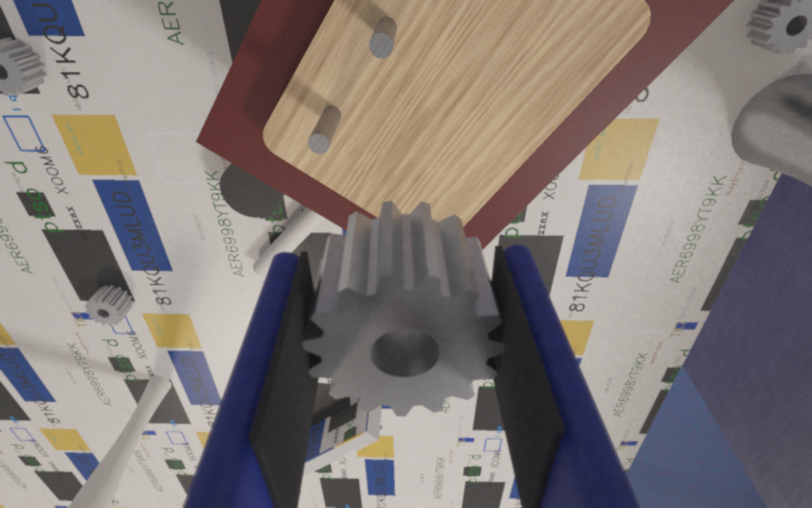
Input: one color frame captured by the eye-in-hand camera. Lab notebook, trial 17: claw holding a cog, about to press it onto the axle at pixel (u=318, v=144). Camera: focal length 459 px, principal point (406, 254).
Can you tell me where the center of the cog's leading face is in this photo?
(402, 272)
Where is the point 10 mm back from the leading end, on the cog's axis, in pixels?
(403, 315)
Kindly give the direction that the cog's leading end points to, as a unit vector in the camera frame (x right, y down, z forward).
[-0.03, -0.58, 0.82]
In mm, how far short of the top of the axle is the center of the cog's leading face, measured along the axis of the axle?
82 mm
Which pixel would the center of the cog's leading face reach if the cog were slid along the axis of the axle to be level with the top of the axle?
(410, 107)
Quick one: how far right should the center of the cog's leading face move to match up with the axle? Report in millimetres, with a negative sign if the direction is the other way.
-24
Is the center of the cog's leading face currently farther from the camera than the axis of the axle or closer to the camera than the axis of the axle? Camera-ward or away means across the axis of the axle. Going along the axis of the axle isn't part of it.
Closer
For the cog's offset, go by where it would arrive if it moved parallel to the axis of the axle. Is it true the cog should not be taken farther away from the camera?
No
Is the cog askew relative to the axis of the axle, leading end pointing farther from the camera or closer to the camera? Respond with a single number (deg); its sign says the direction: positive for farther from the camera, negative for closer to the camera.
1
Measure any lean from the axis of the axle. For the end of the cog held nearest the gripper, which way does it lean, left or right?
right
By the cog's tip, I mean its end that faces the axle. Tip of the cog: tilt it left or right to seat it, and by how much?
Right by 3°
